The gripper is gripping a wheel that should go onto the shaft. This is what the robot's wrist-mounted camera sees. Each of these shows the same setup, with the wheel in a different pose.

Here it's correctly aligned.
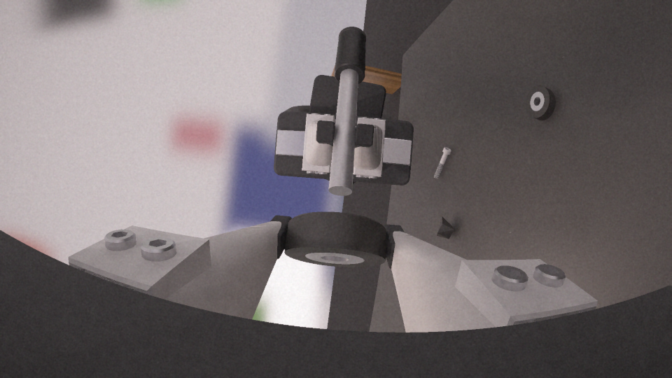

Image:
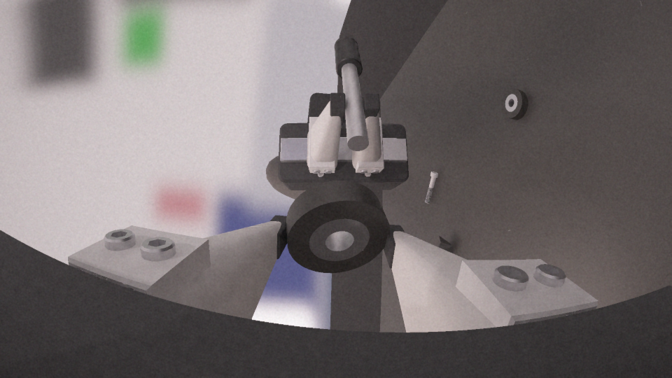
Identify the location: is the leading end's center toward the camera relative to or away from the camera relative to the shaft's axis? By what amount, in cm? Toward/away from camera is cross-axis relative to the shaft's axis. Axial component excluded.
Away, 0.69 cm
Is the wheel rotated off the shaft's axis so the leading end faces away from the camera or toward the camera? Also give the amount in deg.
Away, 16 degrees
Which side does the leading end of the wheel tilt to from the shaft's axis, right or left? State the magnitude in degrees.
Left, 9 degrees
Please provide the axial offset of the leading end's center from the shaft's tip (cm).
3.04 cm

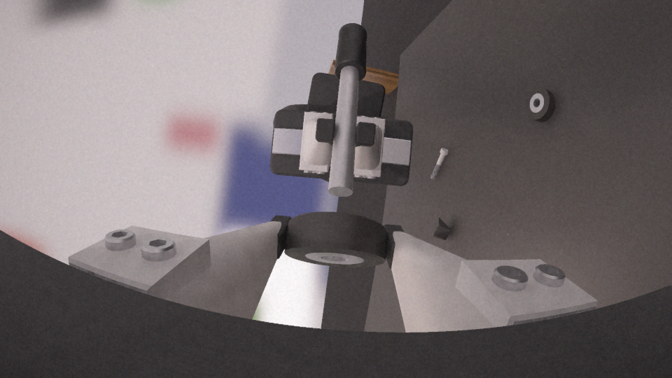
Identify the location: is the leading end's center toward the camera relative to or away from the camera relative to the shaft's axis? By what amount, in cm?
Away, 0.36 cm
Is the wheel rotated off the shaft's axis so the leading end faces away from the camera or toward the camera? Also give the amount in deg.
0 degrees
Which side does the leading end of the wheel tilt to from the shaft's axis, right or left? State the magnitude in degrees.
0 degrees
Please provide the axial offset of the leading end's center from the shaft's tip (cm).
1.23 cm

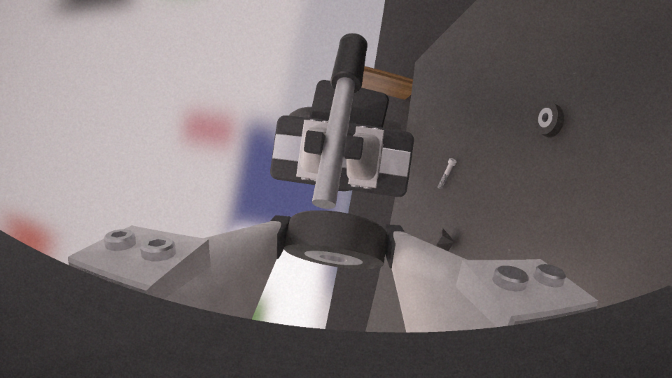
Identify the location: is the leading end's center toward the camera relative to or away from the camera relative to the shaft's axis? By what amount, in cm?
Toward, 0.05 cm
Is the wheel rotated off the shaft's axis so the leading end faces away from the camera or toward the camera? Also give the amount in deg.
0 degrees
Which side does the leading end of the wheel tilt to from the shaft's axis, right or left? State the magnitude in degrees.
0 degrees
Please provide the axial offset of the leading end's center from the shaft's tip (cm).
0.81 cm

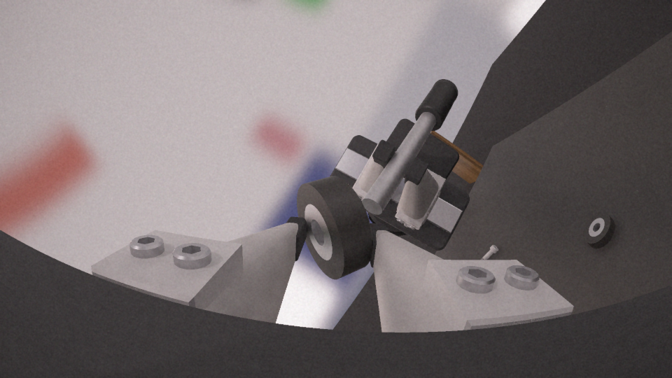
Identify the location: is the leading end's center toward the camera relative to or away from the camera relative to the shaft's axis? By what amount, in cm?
Toward, 0.01 cm
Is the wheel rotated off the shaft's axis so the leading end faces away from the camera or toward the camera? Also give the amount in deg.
Away, 6 degrees
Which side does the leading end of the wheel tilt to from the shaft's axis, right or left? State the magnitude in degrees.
Right, 31 degrees
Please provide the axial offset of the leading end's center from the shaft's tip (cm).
1.17 cm

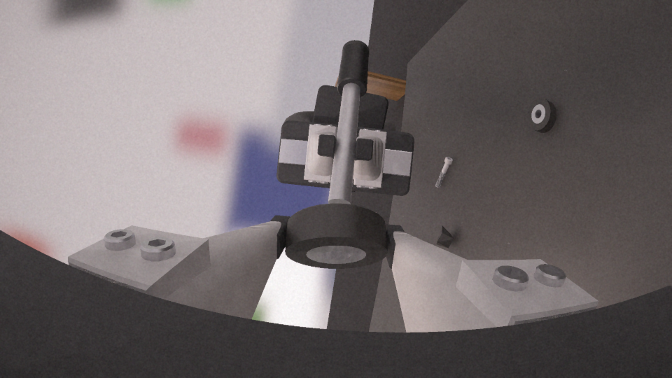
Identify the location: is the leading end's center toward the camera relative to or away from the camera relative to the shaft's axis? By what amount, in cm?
Toward, 0.59 cm
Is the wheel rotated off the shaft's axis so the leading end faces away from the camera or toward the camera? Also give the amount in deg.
Away, 6 degrees
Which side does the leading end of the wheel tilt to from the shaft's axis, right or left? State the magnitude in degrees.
Left, 6 degrees
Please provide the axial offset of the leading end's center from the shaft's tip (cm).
1.09 cm

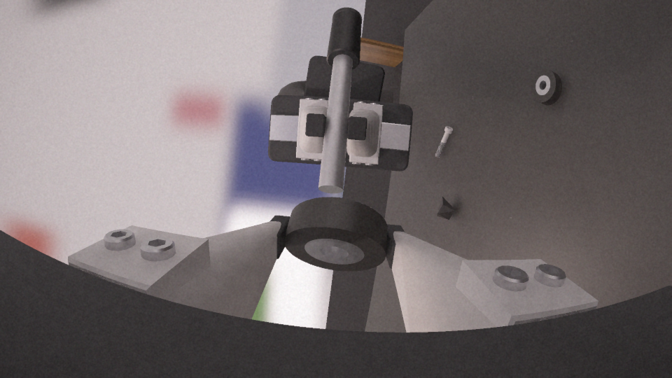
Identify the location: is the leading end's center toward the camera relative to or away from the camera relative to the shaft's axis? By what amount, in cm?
Away, 0.35 cm
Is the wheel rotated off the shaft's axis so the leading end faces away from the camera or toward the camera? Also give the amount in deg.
Away, 18 degrees
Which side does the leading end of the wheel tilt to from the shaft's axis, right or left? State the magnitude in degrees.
Right, 4 degrees
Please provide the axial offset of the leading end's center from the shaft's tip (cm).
1.14 cm

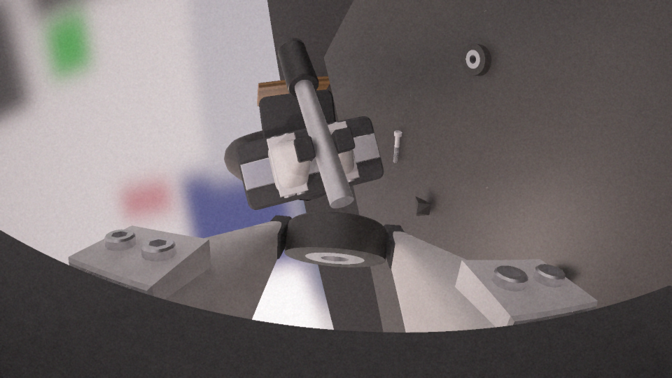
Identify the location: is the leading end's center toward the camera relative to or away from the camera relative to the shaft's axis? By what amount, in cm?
Away, 0.24 cm
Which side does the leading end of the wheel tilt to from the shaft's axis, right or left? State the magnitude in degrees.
Right, 21 degrees
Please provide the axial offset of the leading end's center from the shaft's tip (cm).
0.76 cm
